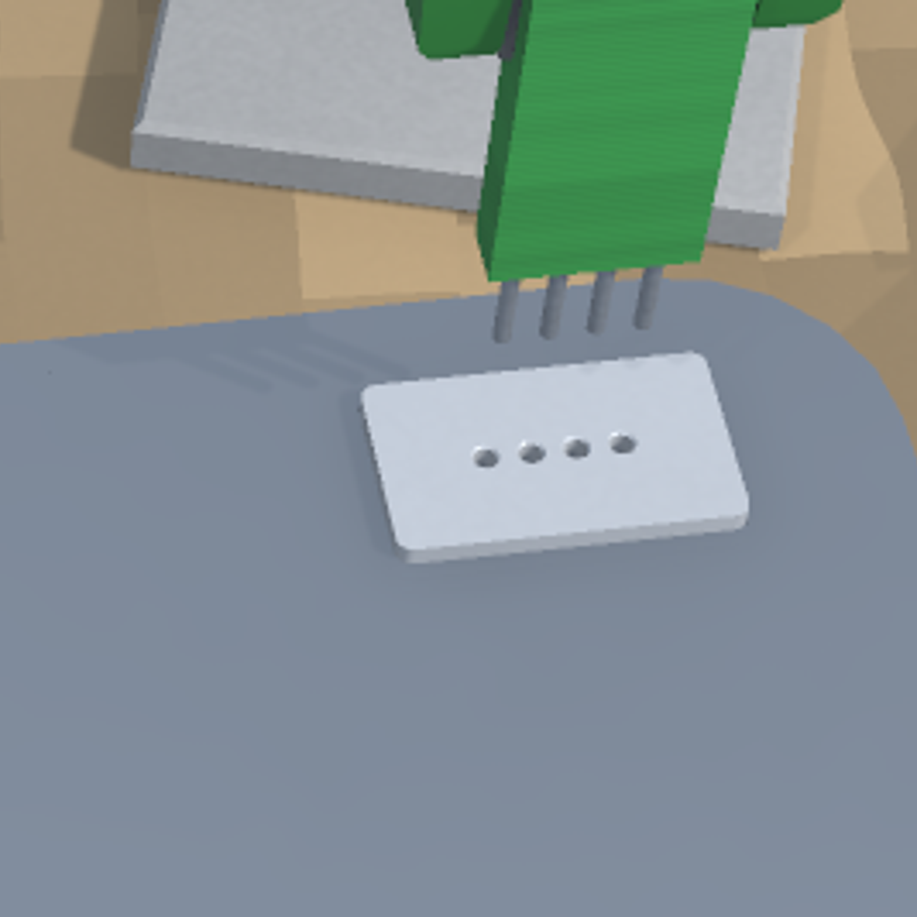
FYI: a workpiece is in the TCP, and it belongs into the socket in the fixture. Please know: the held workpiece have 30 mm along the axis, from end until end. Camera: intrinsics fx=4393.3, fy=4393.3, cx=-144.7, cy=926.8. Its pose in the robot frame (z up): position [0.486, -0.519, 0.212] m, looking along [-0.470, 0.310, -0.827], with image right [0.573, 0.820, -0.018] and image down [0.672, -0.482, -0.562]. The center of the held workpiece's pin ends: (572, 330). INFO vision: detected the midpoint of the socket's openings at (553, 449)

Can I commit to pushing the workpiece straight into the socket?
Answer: Yes. It's lined up and straight, so slide it straight in.
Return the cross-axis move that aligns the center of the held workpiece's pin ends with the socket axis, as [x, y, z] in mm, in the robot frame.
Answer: [0.0, 0.1, 0.0]
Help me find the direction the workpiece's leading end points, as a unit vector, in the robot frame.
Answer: [-0.01, -0.01, -1.00]
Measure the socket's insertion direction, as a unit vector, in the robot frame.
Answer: [0.00, 0.00, -1.00]
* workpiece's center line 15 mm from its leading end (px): (609, 129)
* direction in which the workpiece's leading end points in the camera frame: [0.01, 0.56, 0.83]
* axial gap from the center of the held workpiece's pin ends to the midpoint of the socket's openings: 9.8 mm
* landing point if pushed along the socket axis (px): (551, 450)
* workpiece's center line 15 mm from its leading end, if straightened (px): (607, 128)
